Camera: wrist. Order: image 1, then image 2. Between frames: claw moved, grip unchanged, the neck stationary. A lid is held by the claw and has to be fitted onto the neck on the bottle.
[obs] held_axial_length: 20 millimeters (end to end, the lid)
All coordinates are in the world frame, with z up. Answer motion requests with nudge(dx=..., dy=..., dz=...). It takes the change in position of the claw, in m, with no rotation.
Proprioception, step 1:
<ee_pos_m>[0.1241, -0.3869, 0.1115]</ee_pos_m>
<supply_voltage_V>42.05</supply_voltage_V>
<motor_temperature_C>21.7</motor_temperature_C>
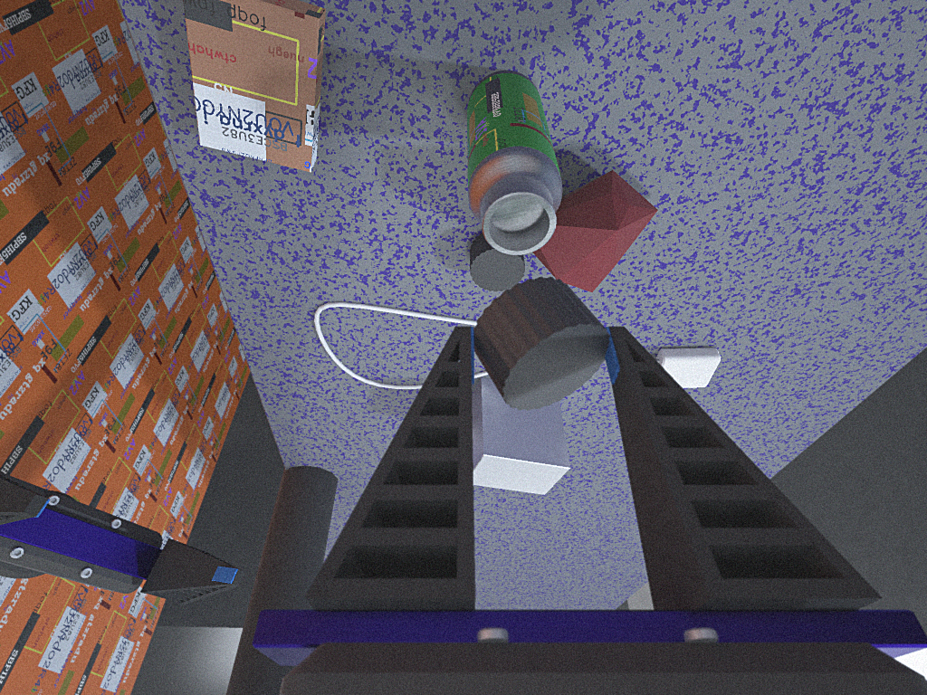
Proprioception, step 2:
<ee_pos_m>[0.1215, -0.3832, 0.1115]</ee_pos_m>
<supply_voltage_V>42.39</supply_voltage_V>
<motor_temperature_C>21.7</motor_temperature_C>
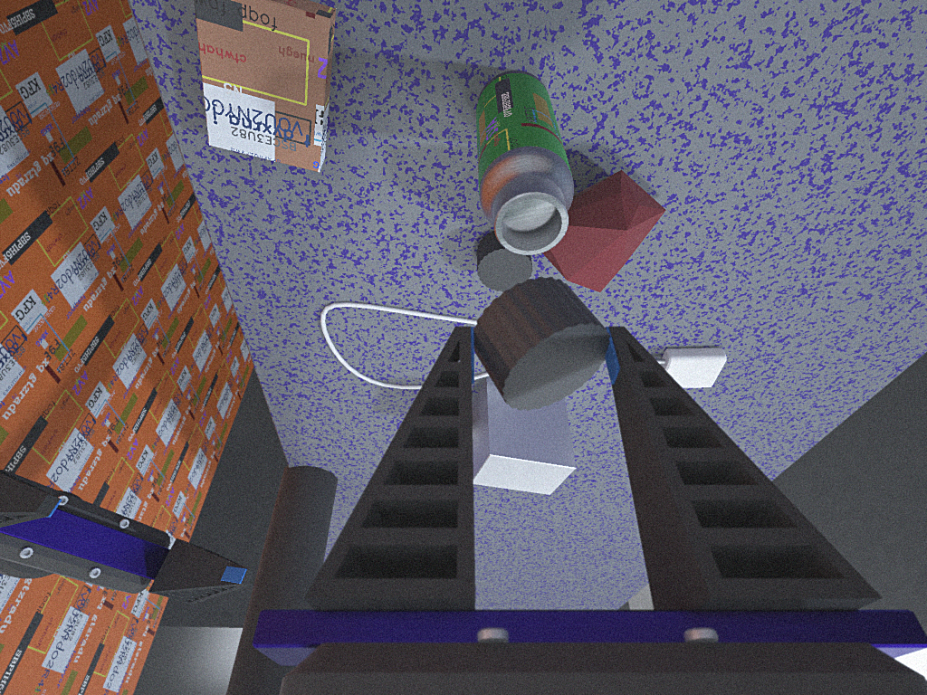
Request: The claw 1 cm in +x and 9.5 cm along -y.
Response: nudge(dx=0.0100, dy=-0.0950, dz=0.0000)

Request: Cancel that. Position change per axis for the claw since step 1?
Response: [-0.0026, 0.0037, 0.0000]

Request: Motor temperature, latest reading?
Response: 21.7 C
